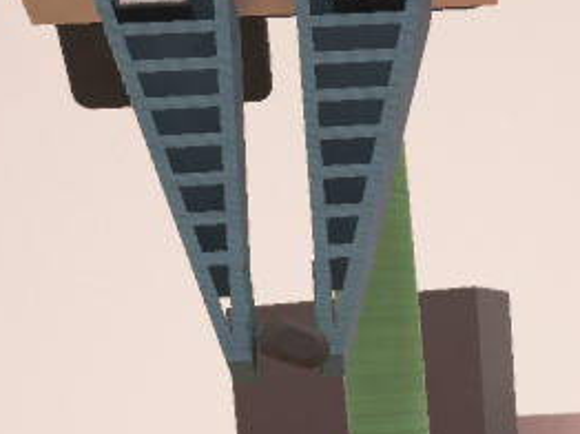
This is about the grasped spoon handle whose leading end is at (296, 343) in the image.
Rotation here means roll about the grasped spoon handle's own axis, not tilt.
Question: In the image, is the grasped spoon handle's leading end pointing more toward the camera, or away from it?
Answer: toward
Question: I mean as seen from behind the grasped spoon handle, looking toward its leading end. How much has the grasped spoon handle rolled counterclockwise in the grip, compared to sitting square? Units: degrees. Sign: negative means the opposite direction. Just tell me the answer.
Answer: +23
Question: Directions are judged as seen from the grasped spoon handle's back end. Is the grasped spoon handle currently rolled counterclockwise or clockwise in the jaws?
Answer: counterclockwise
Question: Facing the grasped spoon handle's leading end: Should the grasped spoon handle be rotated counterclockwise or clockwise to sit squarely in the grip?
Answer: counterclockwise
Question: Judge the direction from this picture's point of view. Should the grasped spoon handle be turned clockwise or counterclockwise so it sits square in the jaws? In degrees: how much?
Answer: counterclockwise, 23°
